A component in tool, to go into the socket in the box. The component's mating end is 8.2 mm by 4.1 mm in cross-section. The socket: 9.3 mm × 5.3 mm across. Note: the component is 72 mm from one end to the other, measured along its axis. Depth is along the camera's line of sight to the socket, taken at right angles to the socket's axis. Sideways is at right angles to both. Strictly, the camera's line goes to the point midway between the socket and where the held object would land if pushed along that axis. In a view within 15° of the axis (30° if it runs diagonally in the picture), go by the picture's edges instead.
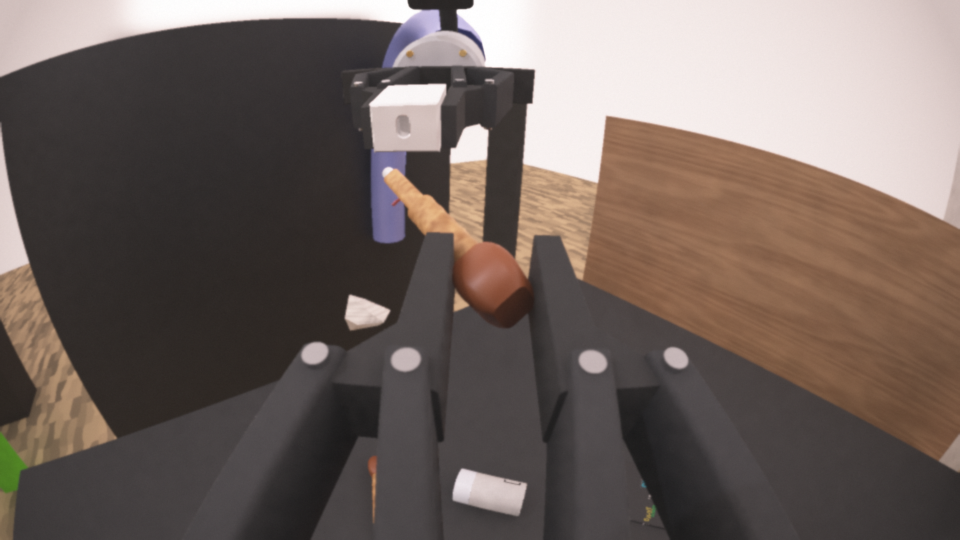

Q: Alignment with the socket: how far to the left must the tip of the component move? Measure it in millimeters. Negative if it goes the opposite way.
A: 5

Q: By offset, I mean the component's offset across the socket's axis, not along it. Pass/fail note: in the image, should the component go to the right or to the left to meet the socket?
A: To the left
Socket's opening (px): (403, 126)
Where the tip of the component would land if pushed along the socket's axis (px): (404, 147)
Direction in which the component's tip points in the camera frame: [-0.54, -0.57, 0.62]

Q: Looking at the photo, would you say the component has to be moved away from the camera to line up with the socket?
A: No

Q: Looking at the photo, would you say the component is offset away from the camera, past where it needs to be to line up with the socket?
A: Yes
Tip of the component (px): (390, 176)

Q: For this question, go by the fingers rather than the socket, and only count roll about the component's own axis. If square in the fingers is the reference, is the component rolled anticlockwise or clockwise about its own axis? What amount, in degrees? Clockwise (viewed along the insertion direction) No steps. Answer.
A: Anticlockwise, 29.7°

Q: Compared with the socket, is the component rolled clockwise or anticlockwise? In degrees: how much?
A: Anticlockwise, 30.5°

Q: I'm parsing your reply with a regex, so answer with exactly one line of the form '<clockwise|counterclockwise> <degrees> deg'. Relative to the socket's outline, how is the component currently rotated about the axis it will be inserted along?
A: counterclockwise 30.5 deg

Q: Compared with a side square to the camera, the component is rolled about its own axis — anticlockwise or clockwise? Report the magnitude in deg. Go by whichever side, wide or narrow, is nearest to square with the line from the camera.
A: Clockwise, 2.1°

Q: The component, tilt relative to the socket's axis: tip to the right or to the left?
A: Left

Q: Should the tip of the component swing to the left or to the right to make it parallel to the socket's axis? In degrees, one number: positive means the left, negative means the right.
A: -29.5
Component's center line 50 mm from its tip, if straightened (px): (350, 266)
